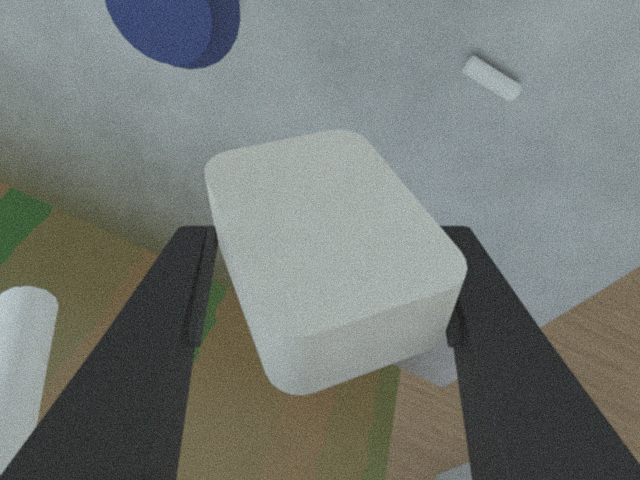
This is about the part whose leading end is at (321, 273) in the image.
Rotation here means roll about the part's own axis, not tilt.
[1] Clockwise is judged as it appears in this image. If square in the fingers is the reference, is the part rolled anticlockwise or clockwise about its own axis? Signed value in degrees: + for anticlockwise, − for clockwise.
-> 23

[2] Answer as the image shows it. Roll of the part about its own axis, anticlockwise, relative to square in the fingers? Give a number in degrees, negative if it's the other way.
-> 23

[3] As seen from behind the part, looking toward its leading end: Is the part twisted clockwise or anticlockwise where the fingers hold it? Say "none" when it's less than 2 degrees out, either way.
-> anticlockwise

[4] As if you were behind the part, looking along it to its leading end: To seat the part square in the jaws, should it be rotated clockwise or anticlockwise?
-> clockwise
